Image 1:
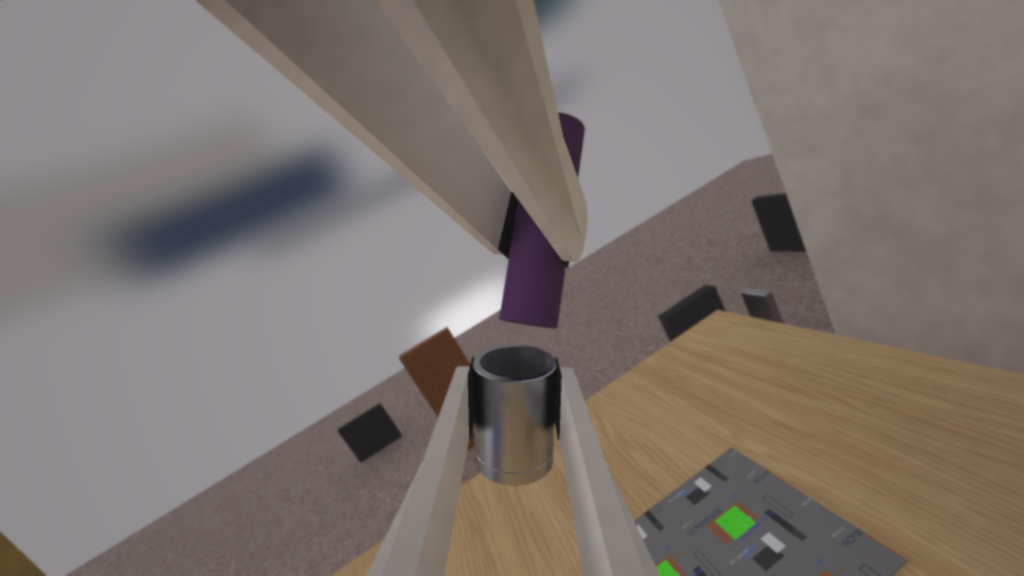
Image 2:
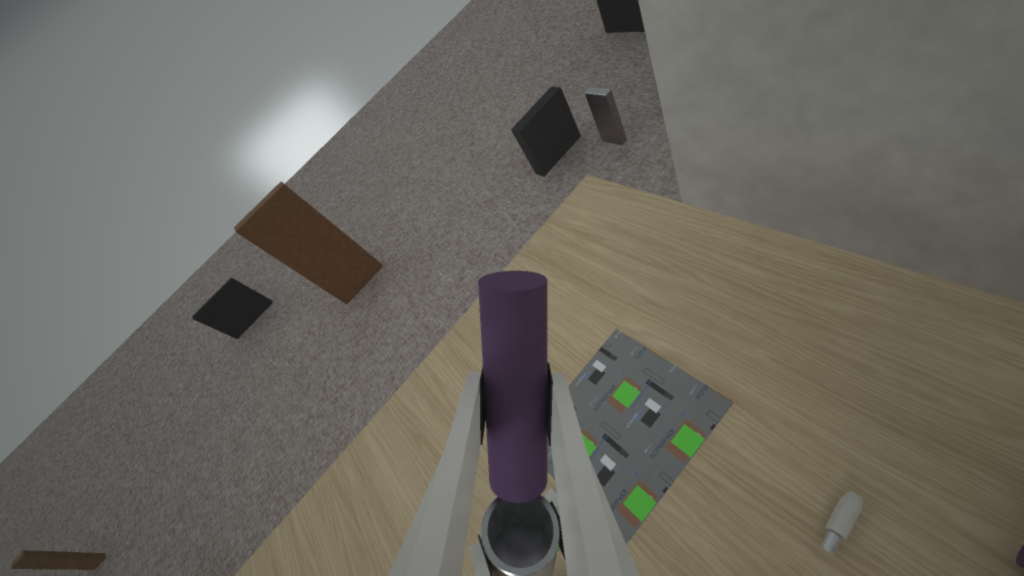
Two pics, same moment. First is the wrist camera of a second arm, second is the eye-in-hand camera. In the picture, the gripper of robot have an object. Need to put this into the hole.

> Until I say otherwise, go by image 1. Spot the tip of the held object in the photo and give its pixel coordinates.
(528, 323)

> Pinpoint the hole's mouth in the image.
(514, 361)

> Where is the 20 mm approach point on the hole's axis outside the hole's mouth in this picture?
(514, 304)

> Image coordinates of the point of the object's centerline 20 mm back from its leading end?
(536, 270)

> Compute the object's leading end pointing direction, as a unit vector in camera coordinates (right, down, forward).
[-0.15, 0.98, -0.13]

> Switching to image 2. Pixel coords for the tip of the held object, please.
(518, 479)

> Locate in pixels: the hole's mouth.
(520, 528)

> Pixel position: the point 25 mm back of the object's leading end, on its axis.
(516, 421)

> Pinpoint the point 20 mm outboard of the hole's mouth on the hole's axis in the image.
(520, 508)

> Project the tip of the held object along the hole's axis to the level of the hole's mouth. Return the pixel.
(518, 488)

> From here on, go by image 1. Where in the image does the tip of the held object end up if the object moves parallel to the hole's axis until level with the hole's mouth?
(527, 345)

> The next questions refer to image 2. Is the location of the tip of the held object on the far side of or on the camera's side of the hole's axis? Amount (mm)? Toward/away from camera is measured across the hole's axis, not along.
14 mm to the far side

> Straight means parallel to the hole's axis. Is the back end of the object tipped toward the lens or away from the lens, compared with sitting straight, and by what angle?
Away from the lens, 25°

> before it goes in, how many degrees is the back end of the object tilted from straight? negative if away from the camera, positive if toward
-25°

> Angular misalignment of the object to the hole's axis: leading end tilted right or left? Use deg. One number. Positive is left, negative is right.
-1

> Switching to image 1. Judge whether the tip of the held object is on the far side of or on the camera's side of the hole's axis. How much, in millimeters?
13 mm to the far side

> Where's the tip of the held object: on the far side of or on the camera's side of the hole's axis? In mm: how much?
13 mm to the far side
